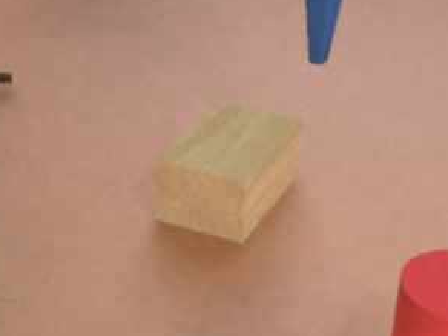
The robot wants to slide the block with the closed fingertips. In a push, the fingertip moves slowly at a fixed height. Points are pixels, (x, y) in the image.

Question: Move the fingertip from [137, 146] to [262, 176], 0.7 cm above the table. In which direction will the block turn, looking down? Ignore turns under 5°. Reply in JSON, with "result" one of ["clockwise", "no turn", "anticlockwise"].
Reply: {"result": "clockwise"}
